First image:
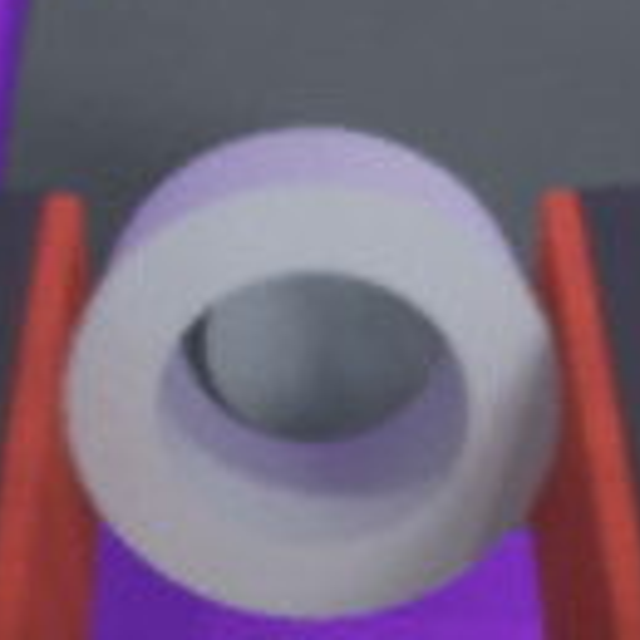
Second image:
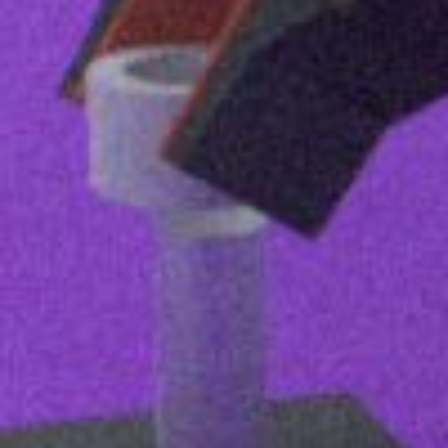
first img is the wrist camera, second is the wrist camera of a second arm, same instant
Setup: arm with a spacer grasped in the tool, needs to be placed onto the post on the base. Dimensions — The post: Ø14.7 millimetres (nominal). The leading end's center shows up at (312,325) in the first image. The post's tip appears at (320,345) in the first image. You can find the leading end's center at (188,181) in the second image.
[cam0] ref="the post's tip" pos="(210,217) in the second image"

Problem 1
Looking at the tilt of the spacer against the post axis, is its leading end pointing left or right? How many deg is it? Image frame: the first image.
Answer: 0°

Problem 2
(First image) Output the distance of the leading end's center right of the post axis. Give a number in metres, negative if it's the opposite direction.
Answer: 0.000

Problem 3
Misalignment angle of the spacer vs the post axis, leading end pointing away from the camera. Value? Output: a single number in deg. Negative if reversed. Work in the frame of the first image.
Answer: 0

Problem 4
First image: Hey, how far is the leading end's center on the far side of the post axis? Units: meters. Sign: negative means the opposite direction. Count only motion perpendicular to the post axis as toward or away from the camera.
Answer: -0.003

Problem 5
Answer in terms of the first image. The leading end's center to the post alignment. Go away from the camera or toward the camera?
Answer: Away
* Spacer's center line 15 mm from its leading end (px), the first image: (313,412)
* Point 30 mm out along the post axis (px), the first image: (325,542)
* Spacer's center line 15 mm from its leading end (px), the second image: (187,70)
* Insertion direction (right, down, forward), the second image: [0.04, 0.97, 0.24]
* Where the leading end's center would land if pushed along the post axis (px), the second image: (189,221)
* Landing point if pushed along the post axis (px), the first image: (312,299)

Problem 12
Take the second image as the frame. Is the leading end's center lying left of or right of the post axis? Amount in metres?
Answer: Left, 0.003 m

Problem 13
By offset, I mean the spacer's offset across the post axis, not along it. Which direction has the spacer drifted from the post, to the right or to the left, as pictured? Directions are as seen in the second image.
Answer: It has drifted to the left.
